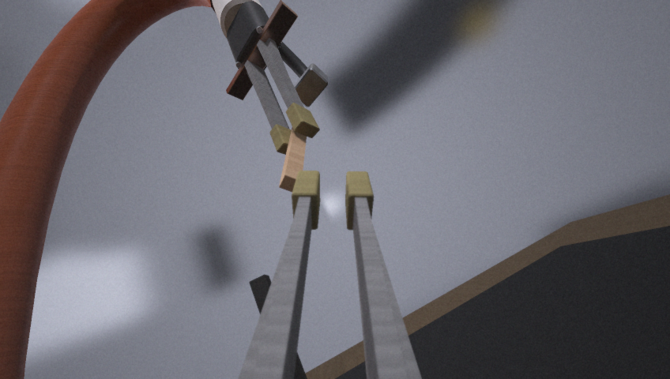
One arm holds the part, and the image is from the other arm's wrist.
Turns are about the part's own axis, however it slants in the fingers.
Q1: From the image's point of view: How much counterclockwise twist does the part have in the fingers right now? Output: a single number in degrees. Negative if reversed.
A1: 13.6
